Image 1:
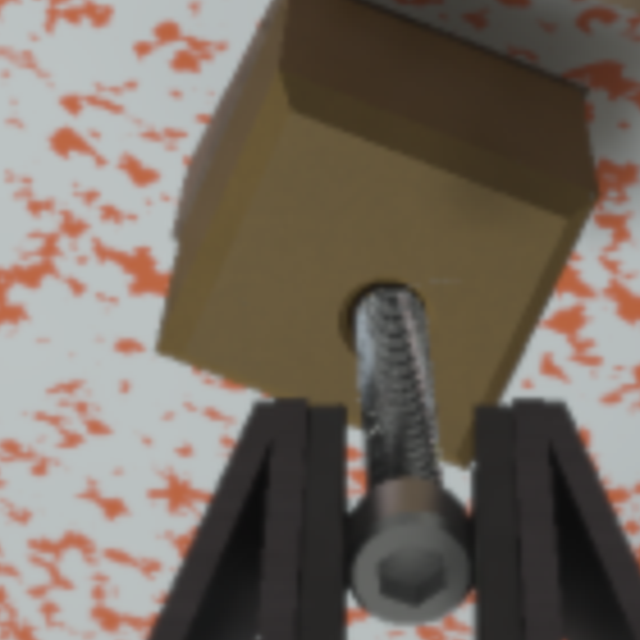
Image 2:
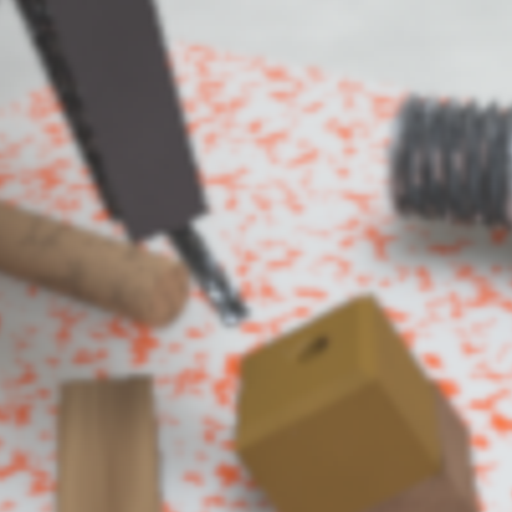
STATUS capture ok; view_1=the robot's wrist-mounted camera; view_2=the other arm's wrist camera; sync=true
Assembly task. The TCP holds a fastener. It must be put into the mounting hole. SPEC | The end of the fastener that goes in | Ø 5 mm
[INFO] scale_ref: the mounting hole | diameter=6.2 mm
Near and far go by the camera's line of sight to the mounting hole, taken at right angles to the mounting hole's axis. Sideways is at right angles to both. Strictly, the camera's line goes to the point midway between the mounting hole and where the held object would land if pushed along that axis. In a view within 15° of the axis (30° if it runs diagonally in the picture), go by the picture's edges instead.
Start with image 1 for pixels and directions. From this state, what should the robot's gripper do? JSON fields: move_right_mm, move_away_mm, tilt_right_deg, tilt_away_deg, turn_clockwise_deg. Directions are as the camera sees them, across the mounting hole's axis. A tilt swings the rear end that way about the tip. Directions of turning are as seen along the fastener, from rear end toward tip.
{"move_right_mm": -0.3, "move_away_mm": 6.5, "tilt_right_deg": -3, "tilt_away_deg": -1, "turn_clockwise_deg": 0}

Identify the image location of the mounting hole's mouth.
(387, 321)

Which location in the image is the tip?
(391, 316)

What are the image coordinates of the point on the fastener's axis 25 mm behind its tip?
(408, 533)

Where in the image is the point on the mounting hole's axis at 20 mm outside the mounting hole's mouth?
(384, 469)

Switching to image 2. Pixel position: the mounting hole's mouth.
(310, 348)

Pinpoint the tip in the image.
(238, 319)

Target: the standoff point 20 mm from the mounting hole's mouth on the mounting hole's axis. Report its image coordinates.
(242, 250)

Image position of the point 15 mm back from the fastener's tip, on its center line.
(186, 241)

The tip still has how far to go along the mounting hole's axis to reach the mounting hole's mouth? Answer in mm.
11 mm

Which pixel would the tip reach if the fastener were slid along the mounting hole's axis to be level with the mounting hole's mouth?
(277, 372)

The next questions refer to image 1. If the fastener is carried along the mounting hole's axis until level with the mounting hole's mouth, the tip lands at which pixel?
(392, 243)
